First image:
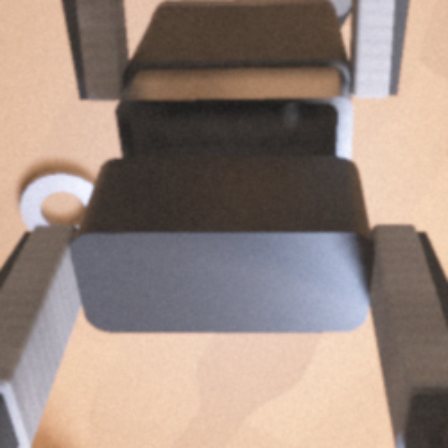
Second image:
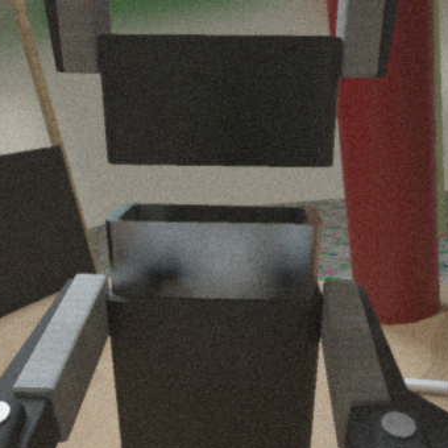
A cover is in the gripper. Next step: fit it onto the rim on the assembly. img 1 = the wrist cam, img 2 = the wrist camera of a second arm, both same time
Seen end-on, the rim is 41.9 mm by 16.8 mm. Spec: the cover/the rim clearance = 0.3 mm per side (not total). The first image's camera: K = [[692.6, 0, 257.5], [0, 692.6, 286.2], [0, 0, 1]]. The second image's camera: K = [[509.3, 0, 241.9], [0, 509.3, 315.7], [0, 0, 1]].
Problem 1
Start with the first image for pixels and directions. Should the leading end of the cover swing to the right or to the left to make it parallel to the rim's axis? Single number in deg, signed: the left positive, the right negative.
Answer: -1
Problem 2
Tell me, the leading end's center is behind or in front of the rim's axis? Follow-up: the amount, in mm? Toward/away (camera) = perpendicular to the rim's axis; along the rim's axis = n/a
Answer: 7.7 mm behind
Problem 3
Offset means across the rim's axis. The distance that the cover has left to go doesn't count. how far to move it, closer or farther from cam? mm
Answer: closer, 7.7 mm
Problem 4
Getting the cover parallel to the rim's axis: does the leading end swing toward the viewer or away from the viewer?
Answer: away
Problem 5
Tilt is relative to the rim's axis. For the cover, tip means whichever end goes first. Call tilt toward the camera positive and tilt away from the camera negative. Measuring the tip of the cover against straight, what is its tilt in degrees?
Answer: +3°
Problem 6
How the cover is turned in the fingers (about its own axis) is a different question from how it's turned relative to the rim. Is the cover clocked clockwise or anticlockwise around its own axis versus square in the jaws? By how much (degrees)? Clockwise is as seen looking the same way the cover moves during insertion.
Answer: 0°
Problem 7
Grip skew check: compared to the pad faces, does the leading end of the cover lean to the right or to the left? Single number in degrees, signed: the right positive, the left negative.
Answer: 0
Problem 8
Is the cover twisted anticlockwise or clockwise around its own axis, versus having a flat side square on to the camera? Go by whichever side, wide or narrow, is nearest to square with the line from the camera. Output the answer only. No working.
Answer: anticlockwise
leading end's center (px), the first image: (230, 205)
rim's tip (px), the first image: (234, 143)
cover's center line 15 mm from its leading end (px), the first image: (226, 256)
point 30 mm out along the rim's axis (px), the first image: (225, 231)
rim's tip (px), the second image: (216, 213)
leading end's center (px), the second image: (222, 162)
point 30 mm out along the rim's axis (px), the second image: (214, 46)
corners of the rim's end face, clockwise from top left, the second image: (102, 221), (123, 202), (315, 206), (324, 225)
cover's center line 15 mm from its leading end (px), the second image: (221, 84)
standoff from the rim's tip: 9.0 mm
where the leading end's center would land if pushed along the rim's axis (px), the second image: (222, 205)
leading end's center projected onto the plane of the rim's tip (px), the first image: (232, 181)
